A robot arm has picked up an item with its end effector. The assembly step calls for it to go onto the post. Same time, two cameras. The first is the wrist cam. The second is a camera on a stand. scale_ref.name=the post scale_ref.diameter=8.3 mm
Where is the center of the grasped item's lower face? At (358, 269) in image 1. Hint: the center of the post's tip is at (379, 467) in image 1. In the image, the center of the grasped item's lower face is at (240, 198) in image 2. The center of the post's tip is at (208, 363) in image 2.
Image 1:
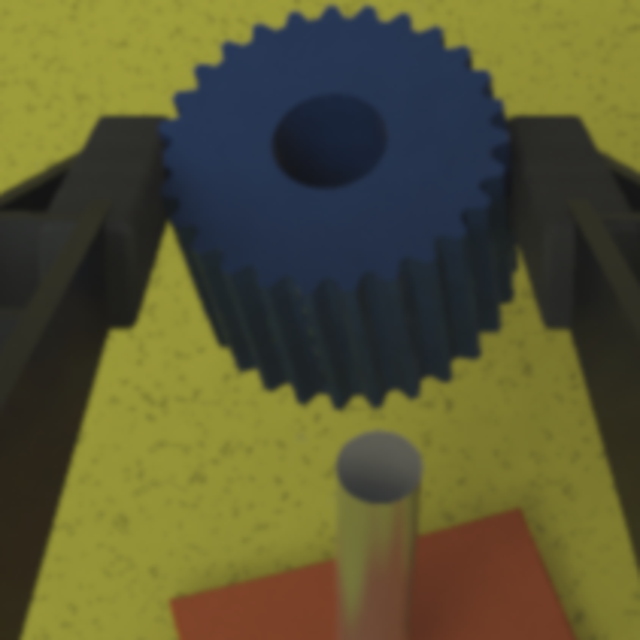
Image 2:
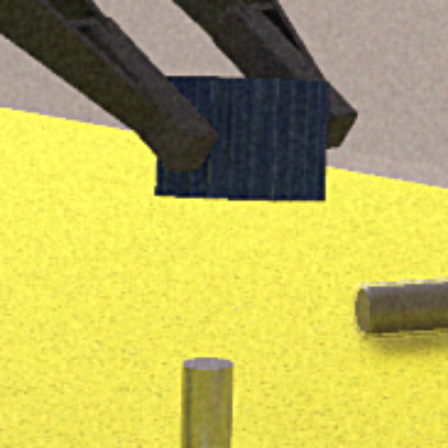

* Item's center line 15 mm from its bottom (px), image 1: (336, 170)
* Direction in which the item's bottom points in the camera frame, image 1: [0.12, 0.69, 0.71]
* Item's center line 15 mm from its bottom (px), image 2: (244, 104)
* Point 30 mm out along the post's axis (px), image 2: (213, 178)
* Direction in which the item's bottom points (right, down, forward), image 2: [-0.04, 1.00, -0.06]
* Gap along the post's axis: 2.70 cm
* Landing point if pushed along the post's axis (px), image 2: (235, 365)
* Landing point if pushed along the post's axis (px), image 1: (355, 432)
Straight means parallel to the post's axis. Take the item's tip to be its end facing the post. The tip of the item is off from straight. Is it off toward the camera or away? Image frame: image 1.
away
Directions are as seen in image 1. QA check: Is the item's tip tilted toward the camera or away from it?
The tip is tilted 5° away from the camera.
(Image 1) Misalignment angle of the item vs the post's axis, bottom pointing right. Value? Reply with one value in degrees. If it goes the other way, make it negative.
7
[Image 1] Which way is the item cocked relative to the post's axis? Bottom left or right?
Right
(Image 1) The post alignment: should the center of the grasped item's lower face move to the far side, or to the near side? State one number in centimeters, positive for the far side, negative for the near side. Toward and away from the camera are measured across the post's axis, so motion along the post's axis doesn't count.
-0.38
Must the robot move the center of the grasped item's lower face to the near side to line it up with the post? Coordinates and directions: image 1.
Yes
